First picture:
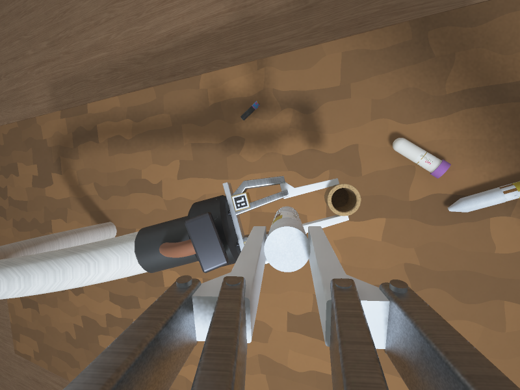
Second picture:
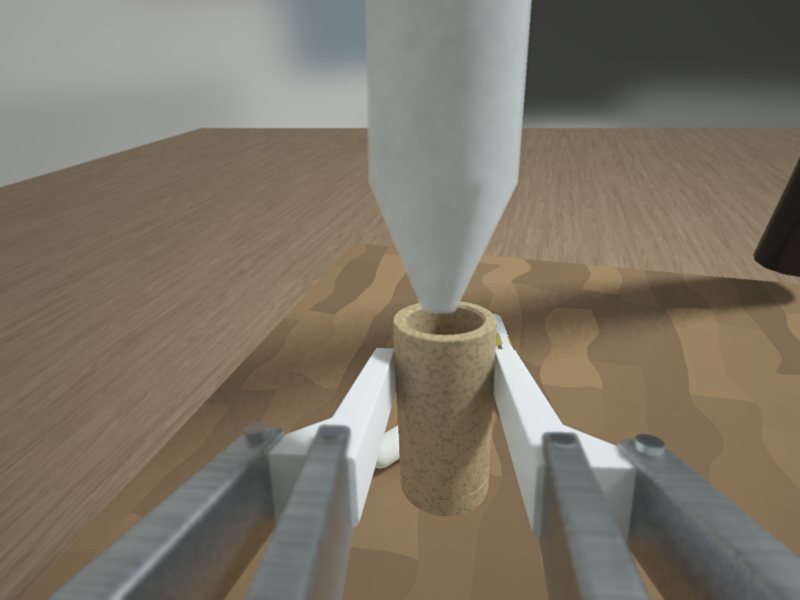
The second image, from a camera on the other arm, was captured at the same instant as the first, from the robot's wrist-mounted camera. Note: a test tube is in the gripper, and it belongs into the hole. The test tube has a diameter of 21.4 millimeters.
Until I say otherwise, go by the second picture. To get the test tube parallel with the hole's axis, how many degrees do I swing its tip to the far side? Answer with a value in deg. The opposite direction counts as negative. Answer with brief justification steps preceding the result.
If it were straight, the test tube would be seen about 69° from end-on
It's seen about 74° from end-on
Its back end leans 74 - 69 = 5° to the far side, so its tip points to the near side
So: +5
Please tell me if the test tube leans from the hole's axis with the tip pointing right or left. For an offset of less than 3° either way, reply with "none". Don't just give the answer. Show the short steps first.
Tip at [438, 308]
30 mm back along its center line: [444, 102]
If it were straight, that would be at [437, 98]
The difference has a component of 6.3 px right
At about 7.35 px/mm, that's 6.3 / 7.35 = 0.9 mm
Its back end leans asin(0.9 / 30) = 2° that way, so its tip points left
So: none
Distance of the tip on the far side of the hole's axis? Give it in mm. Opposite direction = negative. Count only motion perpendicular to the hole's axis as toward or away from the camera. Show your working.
Tip at [438, 308], hole at [444, 317]
Gap along the axis ≈ 25.3 mm
Pushed straight in, it lands at [439, 437]
Its miss has a component of 111.1 px to the near side
Scale that way ≈ 1.95 px/mm
Offset = 111.1 / 1.95 = 57.0 mm
So: -57.0
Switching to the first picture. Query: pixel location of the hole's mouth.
[343, 199]
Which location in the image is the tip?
[286, 215]
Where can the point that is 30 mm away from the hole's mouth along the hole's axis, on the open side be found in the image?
[348, 201]
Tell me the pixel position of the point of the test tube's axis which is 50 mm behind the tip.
[286, 223]
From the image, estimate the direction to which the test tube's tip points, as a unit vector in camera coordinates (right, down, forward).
[0.09, -0.05, 0.99]
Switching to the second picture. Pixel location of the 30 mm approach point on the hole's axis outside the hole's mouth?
[444, 222]
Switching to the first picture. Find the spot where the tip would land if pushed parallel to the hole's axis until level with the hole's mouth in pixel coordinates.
[289, 212]
